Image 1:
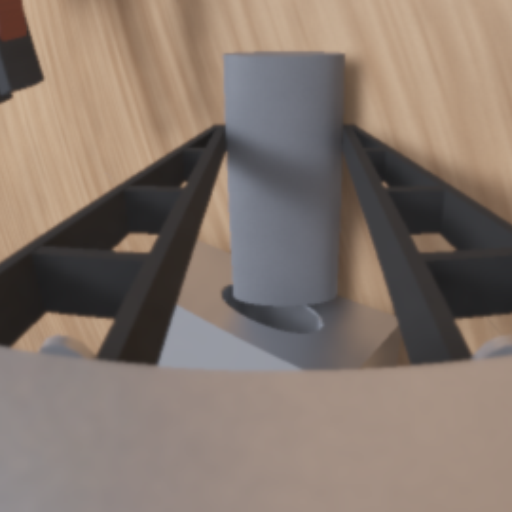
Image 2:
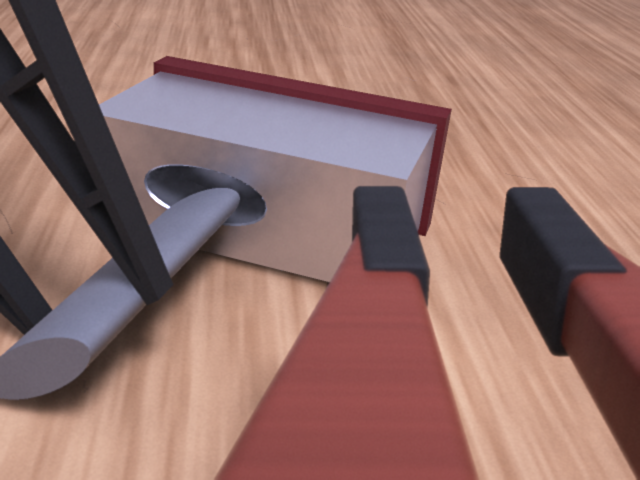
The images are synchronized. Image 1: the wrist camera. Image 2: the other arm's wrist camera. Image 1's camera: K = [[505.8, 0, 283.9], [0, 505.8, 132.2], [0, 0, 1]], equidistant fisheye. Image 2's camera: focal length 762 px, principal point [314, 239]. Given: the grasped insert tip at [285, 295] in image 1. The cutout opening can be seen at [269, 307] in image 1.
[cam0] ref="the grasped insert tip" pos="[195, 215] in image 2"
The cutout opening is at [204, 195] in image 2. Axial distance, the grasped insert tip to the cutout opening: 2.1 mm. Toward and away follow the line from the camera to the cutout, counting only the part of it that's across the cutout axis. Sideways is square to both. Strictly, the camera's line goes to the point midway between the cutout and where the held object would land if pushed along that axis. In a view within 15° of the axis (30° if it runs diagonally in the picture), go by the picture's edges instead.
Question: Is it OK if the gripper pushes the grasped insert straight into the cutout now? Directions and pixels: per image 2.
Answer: Not yet. Roll the grasped insert 37.2° clockwise, as seen from its tail end. Move the grasped insert 0.0026 m toward the top of the picture and 0.0063 m to the near side. Then guide it straight in.
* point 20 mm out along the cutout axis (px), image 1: [268, 256]
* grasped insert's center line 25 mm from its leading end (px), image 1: [284, 231]
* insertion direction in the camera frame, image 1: [0.00, 0.96, 0.26]
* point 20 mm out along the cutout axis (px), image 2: [174, 222]
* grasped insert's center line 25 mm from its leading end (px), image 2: [156, 252]
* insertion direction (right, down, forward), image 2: [0.31, -0.44, 0.84]
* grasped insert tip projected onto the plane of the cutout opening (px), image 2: [198, 212]
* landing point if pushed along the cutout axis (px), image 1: [285, 300]
